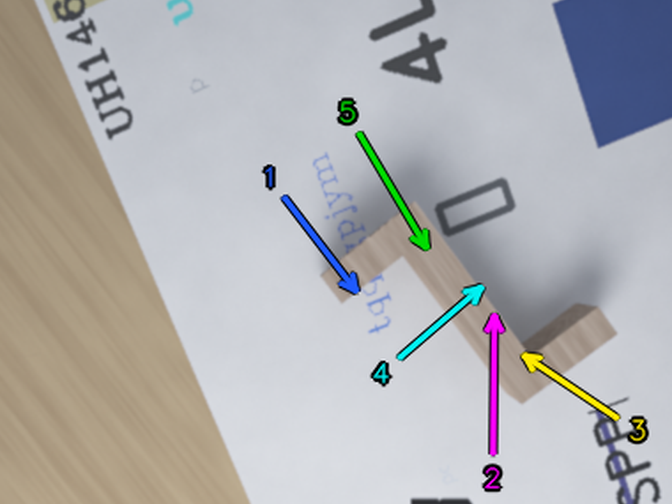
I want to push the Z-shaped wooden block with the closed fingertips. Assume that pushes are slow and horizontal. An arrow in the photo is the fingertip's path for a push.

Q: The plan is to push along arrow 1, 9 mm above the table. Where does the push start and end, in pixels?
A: From (284, 198) to (355, 290)

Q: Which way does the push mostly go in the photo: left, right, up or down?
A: down

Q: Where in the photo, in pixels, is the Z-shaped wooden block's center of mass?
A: (463, 303)

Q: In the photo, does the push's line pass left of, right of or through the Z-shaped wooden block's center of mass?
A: Left of it

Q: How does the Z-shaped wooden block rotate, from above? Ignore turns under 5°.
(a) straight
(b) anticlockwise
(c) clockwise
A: b
